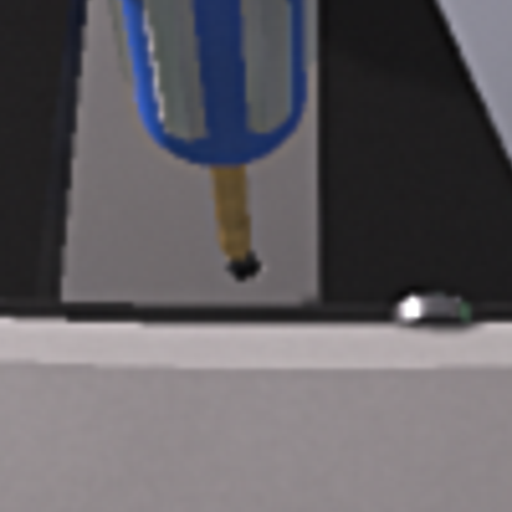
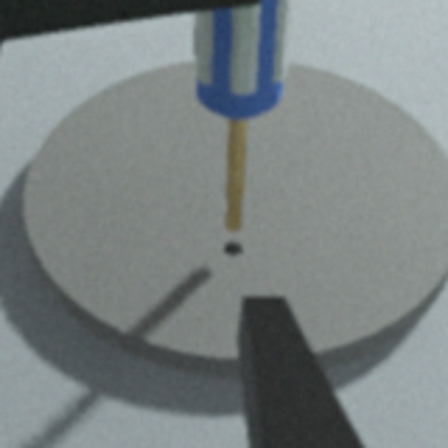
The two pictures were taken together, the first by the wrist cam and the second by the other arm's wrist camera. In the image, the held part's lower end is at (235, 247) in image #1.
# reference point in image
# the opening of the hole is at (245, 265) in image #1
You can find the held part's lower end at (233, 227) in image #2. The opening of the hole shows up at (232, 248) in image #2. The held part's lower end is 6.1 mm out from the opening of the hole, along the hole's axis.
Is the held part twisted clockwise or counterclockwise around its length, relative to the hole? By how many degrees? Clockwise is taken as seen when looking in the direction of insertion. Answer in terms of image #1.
Hard to tell from this view: probably between 13° clockwise and 25° counterclockwise. A closer look or another angle would help.
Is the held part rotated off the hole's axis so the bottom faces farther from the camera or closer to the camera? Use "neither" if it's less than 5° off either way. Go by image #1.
neither
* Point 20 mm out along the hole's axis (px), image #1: (240, 200)
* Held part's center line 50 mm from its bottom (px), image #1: (217, 48)
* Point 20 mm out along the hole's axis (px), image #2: (235, 186)
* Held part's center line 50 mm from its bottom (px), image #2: (240, 55)
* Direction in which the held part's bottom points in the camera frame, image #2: [0.05, 0.74, 0.68]
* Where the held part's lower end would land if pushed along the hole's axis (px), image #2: (233, 245)
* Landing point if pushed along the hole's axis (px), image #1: (237, 265)
